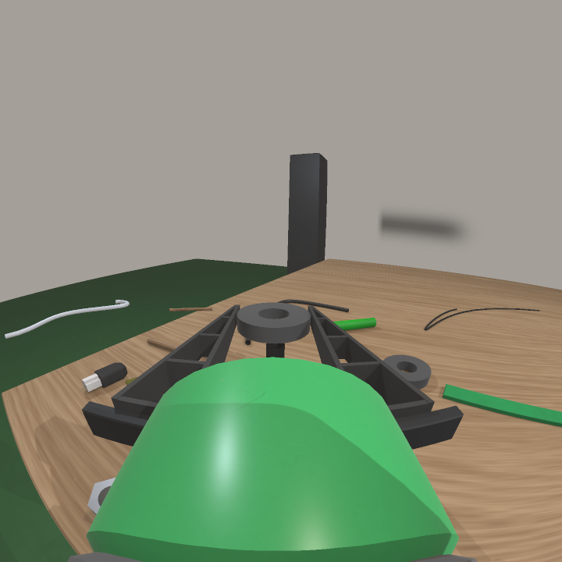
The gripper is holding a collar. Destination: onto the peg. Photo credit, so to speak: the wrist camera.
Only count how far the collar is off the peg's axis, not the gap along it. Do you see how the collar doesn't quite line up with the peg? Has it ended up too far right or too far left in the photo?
It's ended up too far left.
